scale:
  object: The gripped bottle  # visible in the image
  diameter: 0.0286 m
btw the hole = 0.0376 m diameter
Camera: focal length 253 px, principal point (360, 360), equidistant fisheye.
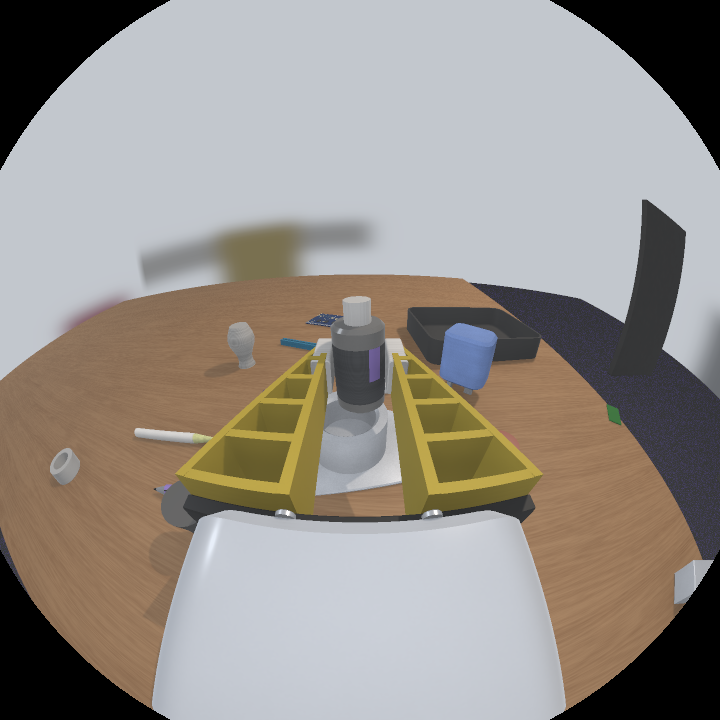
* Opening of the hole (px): (347, 413)
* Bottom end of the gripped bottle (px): (361, 400)
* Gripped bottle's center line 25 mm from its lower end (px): (359, 365)
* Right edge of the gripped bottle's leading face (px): (381, 399)
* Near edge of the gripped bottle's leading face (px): (362, 413)
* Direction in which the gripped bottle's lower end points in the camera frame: [0.04, 0.88, 0.47]
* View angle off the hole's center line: 49 degrees
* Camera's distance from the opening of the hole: 16.4 cm
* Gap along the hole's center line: 11.1 mm
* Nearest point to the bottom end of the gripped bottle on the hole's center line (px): (346, 400)
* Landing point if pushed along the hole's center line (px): (361, 414)
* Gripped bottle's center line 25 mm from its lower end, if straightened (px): (360, 365)
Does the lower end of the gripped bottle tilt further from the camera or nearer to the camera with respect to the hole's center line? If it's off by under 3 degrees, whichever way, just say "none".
none
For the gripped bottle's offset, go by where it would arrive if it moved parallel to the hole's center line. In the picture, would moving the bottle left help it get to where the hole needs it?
Yes
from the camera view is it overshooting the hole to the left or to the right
to the right
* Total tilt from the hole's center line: 1 degree
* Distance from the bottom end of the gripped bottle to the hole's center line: 9.3 mm
